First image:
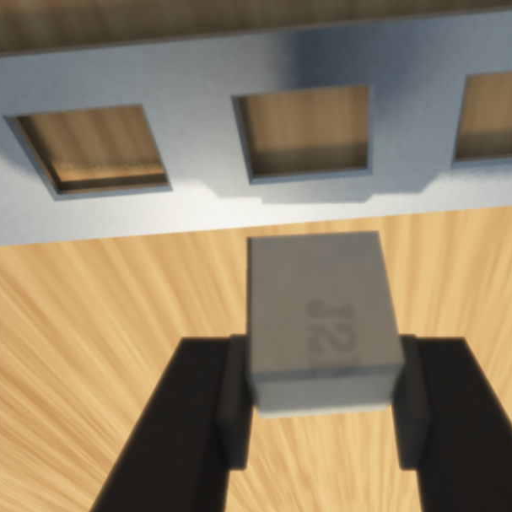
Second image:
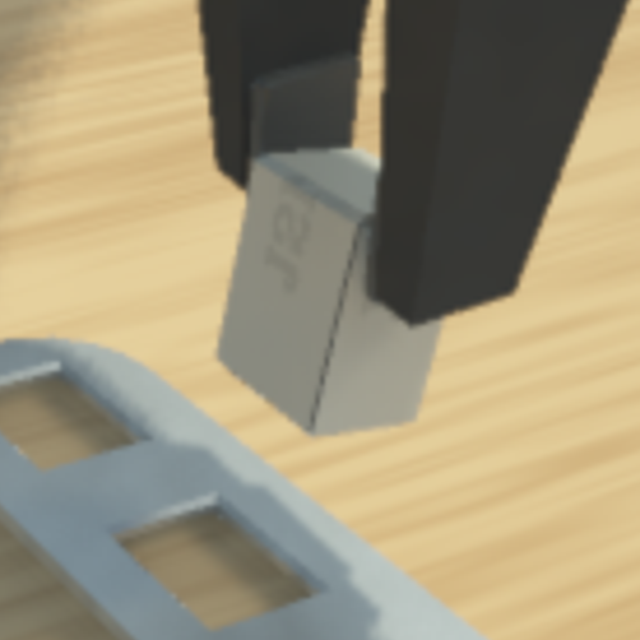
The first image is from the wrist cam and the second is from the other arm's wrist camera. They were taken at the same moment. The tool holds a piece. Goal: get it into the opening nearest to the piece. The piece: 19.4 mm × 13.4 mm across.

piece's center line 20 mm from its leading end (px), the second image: [353, 218]

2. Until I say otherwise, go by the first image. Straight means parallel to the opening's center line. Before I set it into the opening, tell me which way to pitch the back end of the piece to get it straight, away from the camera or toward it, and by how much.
Toward the camera by 6°
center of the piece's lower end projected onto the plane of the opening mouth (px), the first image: [309, 189]
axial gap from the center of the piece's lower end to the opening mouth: 18.4 mm

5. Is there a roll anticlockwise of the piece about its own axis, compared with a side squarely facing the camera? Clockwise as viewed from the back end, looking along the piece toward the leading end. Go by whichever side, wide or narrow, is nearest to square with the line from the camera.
no
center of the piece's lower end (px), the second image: [311, 396]

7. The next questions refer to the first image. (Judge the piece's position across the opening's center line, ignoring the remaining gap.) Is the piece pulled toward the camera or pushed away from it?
pushed

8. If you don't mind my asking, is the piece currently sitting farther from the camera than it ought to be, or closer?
farther
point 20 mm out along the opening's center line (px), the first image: [309, 213]

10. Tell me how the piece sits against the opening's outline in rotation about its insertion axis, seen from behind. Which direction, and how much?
Clockwise, 4 degrees

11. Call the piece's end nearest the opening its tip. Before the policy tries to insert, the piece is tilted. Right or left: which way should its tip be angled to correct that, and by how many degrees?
Right, 2 degrees

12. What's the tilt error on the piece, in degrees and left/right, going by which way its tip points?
2° left
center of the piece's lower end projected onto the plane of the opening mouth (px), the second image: [288, 536]
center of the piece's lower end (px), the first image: [312, 258]
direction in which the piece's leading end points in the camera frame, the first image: [-0.08, -0.84, 0.54]
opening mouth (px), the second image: [214, 558]
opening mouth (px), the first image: [306, 138]
